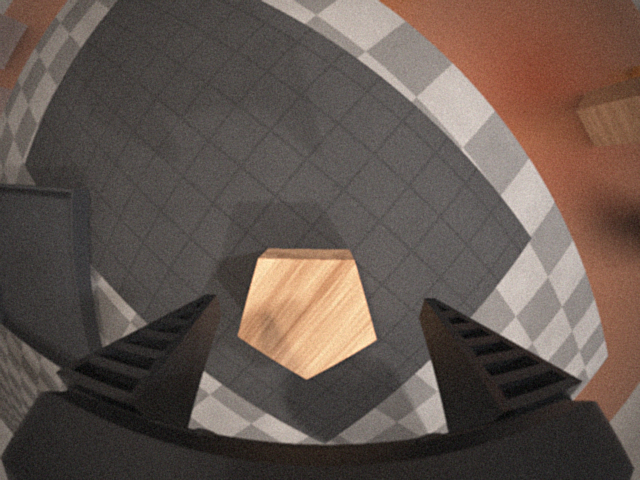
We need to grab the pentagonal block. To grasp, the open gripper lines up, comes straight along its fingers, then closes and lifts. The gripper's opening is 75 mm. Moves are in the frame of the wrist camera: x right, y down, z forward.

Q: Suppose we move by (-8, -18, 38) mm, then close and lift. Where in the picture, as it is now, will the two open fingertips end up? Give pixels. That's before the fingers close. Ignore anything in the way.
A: (229, 252) and (379, 255)

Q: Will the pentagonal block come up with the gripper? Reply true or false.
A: true

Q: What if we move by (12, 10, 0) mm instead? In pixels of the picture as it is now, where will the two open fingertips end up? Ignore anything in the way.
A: (252, 333) and (448, 331)
